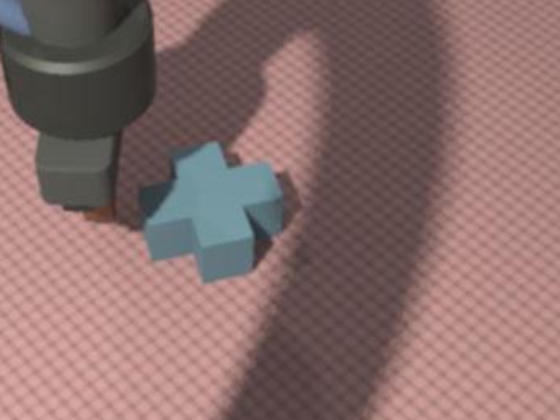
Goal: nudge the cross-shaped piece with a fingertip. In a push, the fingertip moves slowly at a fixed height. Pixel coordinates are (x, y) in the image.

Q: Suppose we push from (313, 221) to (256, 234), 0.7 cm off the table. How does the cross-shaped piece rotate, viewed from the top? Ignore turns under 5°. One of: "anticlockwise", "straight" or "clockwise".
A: clockwise
